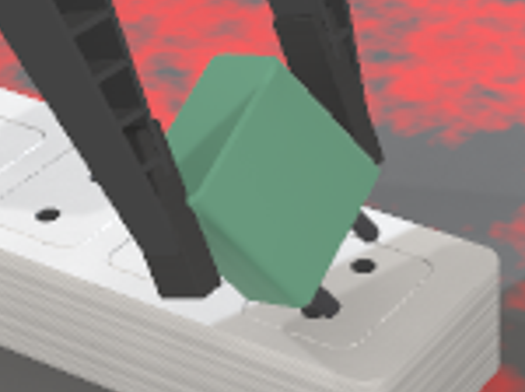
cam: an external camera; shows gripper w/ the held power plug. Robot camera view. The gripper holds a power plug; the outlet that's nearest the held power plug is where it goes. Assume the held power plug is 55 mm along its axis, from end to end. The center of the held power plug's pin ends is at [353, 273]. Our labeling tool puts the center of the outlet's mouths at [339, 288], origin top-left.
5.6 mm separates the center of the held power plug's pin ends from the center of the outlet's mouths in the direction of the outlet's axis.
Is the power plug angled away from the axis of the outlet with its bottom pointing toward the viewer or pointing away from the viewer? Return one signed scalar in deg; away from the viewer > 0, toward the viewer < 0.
13

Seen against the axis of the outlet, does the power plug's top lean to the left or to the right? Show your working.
Bottom at [353, 273]
50 mm back along its center line: [218, 138]
If it were straight, that would be at [342, 71]
The difference has a component of 126.8 px to the left
At about 5.0 px/mm, that's 126.8 / 5.0 = 25.4 mm
Its top leans asin(25.4 / 50) = 31° that way, so its bottom points to the right
Final answer: Left

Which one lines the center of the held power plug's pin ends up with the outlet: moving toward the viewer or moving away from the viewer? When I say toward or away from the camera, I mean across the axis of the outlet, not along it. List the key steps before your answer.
Bottom at [353, 273], outlet at [339, 288]
Gap along the axis ≈ 5.6 mm
Pushed straight in, it lands at [354, 294]
Its miss has a component of 7.2 px toward the viewer
Scale that way ≈ 2.7 px/mm
Offset = 7.2 / 2.7 = 2.7 mm
Final answer: Away

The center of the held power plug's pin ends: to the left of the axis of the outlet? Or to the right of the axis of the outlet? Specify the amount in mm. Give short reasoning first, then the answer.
Bottom at [353, 273], outlet at [339, 288]
Gap along the axis ≈ 5.6 mm
Pushed straight in, it lands at [354, 294]
Its miss has a component of 14.3 px to the right
Scale that way ≈ 4.63 px/mm
Offset = 14.3 / 4.63 = 3.1 mm
Final answer: Right, 3.1 mm
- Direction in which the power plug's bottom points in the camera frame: [0.49, 0.60, 0.64]
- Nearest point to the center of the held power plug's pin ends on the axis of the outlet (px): [338, 267]
